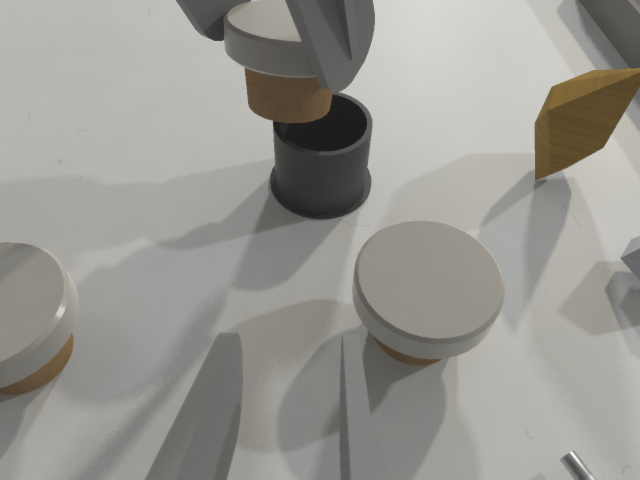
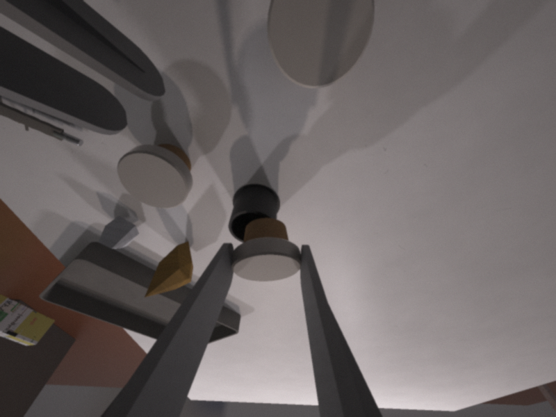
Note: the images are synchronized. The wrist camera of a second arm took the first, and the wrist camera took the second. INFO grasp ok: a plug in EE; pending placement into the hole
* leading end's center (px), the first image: (289, 104)
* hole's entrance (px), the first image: (322, 121)
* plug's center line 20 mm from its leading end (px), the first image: (292, 37)
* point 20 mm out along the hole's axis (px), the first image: (324, 64)
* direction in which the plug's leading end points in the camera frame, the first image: [-0.07, 0.78, 0.62]
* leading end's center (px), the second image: (265, 229)
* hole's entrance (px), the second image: (252, 228)
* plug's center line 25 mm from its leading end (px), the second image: (267, 269)
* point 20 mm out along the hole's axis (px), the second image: (248, 253)
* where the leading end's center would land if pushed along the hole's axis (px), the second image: (266, 223)
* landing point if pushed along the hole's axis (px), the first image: (289, 118)

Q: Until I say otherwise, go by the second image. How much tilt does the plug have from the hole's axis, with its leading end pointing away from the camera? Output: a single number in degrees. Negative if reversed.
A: -12

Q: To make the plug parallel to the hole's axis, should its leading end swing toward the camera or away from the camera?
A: away

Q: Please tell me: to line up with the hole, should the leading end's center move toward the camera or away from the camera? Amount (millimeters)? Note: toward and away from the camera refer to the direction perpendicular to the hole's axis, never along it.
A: away, 6 mm

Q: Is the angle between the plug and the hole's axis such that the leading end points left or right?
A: left

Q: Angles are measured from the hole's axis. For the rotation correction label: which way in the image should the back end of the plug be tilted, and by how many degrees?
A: Left, 6°

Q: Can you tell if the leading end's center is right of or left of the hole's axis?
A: right

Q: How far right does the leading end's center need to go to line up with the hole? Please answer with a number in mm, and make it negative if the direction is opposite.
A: -8

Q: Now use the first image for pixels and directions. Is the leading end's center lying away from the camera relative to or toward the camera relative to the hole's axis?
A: away

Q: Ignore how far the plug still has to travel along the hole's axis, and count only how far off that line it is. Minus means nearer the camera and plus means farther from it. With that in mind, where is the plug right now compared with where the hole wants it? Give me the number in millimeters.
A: +1 mm
